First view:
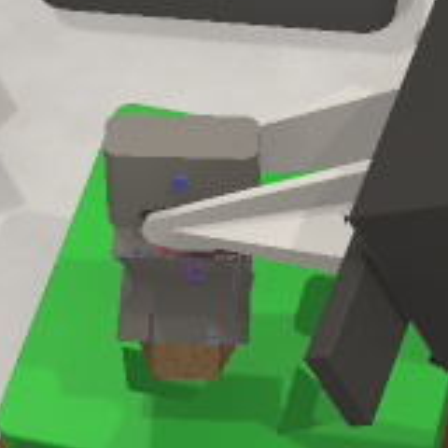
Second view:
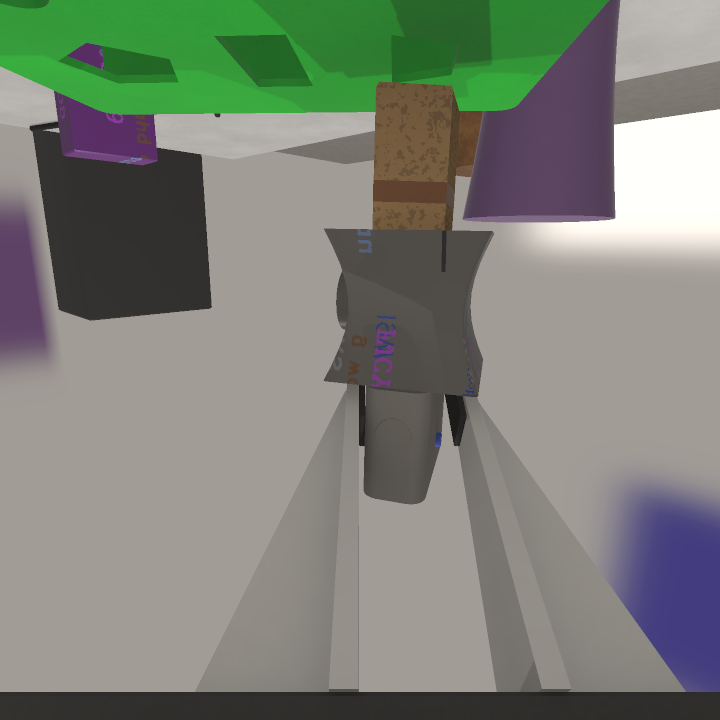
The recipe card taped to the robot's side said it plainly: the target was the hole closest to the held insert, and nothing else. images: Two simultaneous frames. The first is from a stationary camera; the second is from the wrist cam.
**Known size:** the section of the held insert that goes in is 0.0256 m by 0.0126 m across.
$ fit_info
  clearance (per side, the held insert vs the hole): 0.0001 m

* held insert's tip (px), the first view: (187, 359)
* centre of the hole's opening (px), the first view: (165, 376)
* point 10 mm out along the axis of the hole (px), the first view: (164, 350)
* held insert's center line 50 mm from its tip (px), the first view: (183, 220)
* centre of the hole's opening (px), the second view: (423, 61)
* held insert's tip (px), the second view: (423, 99)
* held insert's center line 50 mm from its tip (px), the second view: (411, 351)
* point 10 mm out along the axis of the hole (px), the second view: (421, 116)
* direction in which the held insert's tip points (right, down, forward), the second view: [0.02, -0.97, -0.25]
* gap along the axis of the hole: 0.008 m
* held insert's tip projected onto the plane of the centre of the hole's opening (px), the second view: (425, 50)
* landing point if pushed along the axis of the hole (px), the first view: (187, 380)

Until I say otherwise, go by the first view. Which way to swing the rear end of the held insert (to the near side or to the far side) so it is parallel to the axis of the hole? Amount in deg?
near side, 1°

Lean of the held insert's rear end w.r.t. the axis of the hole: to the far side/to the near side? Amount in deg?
far side, 1°

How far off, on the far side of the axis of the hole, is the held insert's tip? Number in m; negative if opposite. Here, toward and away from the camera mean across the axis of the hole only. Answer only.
-0.002

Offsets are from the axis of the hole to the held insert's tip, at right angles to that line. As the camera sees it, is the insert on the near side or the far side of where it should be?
the near side

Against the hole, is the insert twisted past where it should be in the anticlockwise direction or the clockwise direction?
anticlockwise
